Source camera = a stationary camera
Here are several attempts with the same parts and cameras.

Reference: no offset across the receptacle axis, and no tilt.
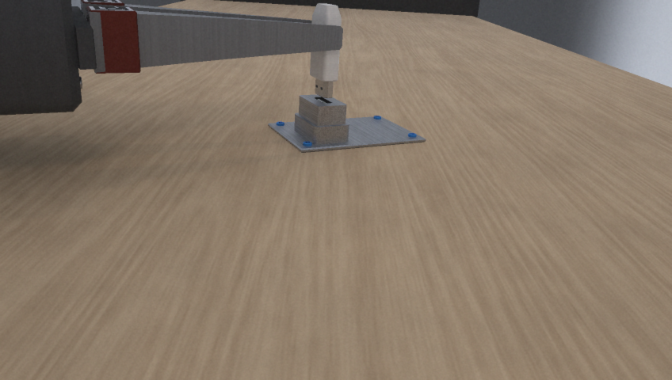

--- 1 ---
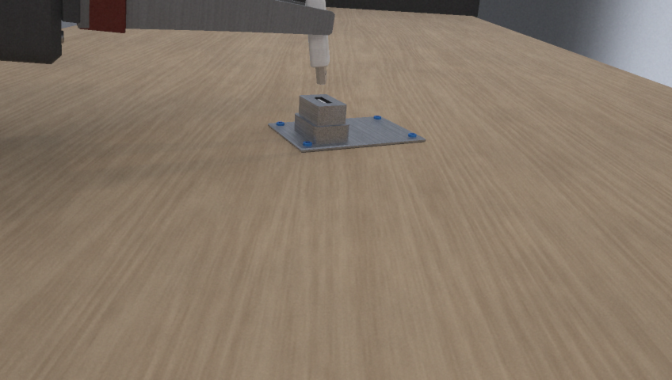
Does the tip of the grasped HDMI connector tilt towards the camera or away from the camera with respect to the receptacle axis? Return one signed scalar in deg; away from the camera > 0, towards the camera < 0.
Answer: 0
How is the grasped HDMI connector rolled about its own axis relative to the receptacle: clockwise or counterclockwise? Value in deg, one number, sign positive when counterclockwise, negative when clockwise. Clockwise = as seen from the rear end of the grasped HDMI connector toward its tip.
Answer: -28
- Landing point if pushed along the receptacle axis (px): (321, 99)
